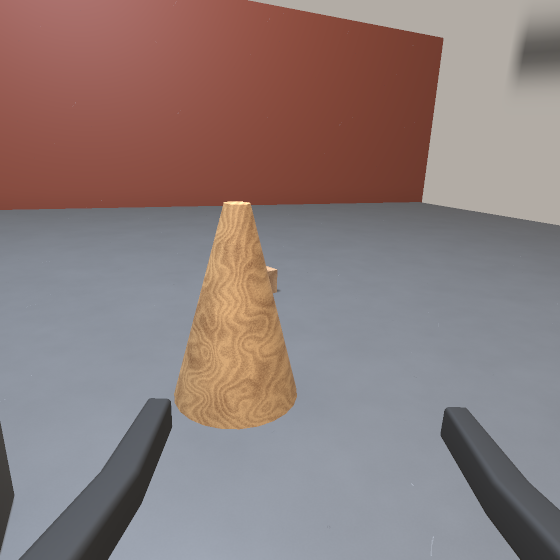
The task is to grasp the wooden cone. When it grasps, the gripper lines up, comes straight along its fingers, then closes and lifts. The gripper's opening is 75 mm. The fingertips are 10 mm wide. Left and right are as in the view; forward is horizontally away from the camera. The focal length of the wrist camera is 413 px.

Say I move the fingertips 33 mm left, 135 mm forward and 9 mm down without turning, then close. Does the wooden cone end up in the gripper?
Yes

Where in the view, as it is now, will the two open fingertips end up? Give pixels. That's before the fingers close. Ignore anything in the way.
[173, 288] and [299, 292]

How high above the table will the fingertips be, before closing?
71 mm

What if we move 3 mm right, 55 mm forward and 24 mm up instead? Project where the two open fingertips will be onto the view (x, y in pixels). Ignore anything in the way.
[212, 276] and [406, 282]

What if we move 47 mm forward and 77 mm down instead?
[205, 500] and [376, 505]

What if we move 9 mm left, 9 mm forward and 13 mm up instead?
[145, 354] and [405, 362]

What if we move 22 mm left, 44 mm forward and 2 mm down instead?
[143, 346] and [340, 352]

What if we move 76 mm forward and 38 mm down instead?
[214, 386] and [371, 391]

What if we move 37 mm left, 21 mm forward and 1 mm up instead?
[72, 369] and [304, 376]

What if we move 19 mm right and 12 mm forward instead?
[243, 392] and [488, 399]

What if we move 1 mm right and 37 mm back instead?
[125, 533] and [518, 543]
